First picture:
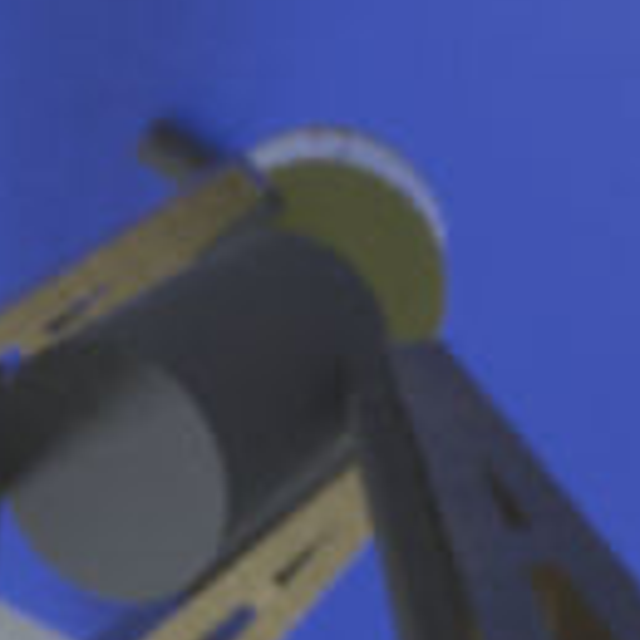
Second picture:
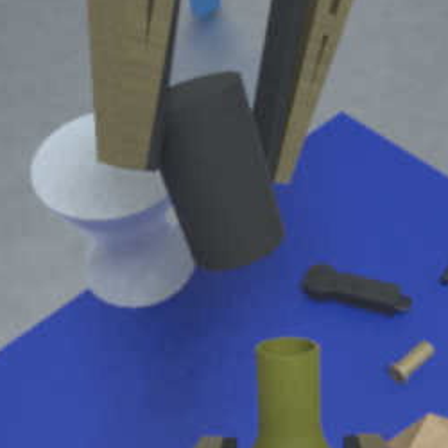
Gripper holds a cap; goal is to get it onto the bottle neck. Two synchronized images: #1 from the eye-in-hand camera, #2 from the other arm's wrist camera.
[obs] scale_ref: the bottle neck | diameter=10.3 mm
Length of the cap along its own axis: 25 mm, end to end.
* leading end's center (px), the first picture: (288, 338)
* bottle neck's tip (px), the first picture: (303, 396)
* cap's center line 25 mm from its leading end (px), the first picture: (106, 469)
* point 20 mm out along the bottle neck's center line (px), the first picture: (289, 497)
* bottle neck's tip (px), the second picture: (287, 346)
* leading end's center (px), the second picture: (239, 246)
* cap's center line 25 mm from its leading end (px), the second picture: (188, 93)
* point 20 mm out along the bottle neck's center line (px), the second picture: (283, 220)
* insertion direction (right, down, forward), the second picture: [0.04, 0.96, 0.28]
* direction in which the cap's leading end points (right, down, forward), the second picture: [0.28, 0.80, 0.53]
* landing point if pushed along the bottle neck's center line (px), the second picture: (243, 335)
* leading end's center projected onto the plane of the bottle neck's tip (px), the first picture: (299, 277)
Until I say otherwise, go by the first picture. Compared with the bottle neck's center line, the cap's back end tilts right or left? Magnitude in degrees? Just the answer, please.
left, 21°
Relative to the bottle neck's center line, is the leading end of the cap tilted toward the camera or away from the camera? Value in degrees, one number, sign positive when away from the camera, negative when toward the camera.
-5
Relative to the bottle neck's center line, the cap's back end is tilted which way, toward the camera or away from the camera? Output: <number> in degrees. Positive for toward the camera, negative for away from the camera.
-5
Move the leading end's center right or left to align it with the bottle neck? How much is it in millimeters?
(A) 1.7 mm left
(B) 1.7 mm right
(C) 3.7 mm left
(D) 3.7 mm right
B
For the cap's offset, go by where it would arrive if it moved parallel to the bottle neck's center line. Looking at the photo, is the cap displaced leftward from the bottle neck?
Yes
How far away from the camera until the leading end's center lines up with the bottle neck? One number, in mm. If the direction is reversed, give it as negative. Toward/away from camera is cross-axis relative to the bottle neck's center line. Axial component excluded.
9.5
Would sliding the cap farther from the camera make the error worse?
No
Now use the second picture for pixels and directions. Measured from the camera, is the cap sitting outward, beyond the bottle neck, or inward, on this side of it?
Outward
